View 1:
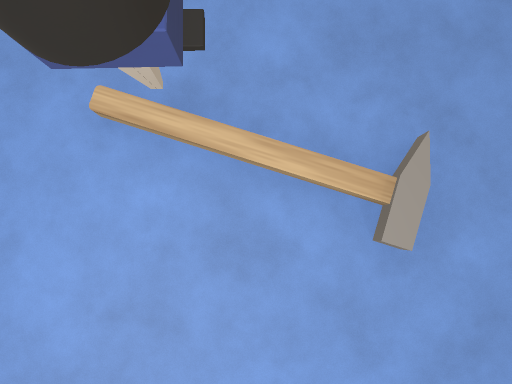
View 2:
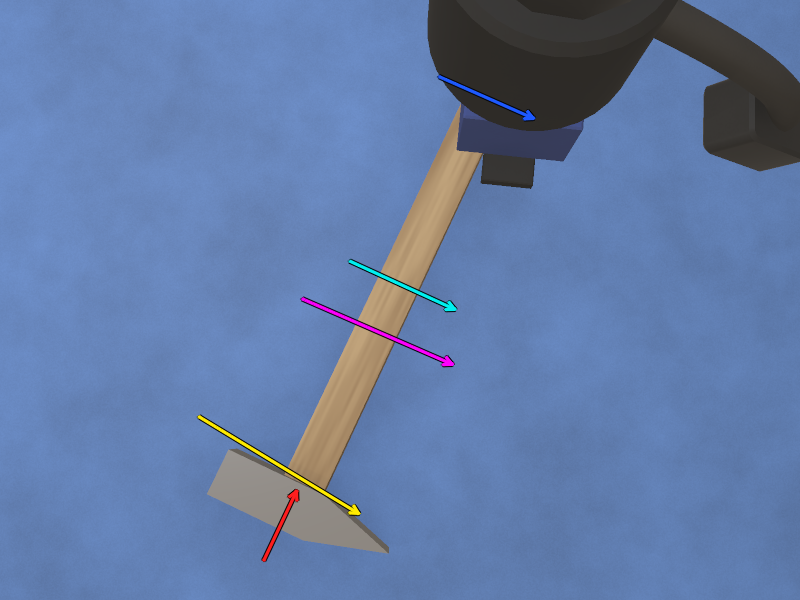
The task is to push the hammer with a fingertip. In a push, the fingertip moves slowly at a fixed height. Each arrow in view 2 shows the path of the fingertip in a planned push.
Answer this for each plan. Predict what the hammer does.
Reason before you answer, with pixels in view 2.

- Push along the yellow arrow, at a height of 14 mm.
Center of mass: [307, 465]
Path: [199, 416] to [358, 513]
Looking along the push, its line passes 7 mm right of the center of mass.
Pushing on the right turns it counterclockwise.
Answer: It slides, and turns counterclockwise by about 20° (seen from above).
